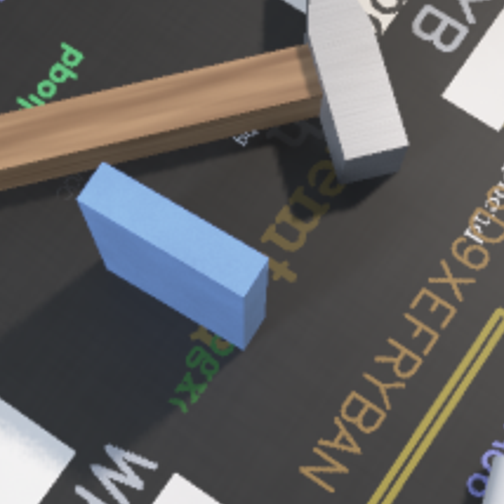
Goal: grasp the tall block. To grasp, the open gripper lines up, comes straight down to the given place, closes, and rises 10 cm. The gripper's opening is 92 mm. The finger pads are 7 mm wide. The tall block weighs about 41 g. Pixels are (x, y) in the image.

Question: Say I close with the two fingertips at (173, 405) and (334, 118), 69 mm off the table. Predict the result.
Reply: The fingers miss it, and close on air.
